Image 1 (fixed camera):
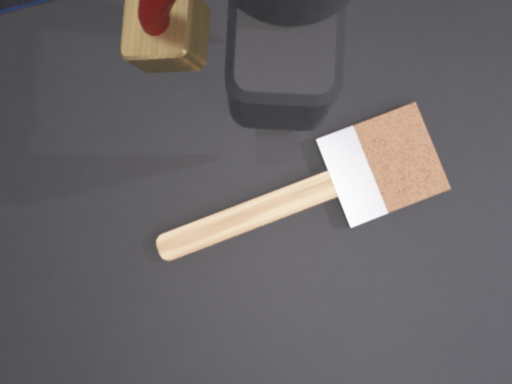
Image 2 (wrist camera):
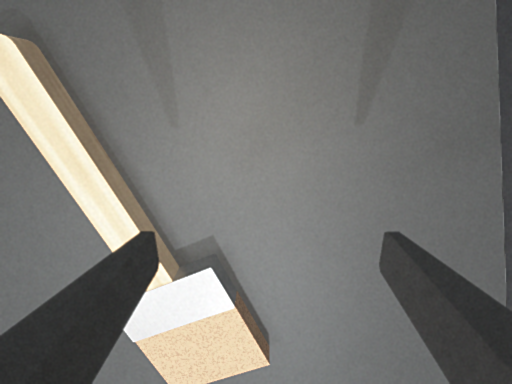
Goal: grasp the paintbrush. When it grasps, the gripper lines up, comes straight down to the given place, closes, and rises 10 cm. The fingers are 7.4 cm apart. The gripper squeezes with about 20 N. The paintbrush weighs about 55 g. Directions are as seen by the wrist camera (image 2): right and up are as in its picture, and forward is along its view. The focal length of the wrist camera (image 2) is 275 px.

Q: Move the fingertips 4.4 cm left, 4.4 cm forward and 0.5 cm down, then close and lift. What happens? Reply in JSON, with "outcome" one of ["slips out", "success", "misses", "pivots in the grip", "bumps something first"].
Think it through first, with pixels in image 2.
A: Open fingertips: [100, 239] and [249, 240]
Their height above the table: 0.7 cm
Way in: clear.
The fingers overlap it by 0.5 cm from their tips.
Width at the pads: 2.0 cm
Once gripped, the pads press on it head-on.
Weight: about 55 g
Center of mass: [161, 280], 2.7 cm horizontally from the middle of where it's gripped
The pads can hold that.
Answer: {"outcome": "success"}

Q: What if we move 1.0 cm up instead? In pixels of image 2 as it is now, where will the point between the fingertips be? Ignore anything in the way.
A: [267, 218]

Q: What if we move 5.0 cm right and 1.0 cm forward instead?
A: [401, 243]

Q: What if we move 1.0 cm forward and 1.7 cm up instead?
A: [266, 195]

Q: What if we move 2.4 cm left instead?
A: [196, 248]

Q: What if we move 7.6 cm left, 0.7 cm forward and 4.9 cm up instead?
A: [54, 106]

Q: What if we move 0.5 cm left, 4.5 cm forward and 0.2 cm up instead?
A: [252, 225]
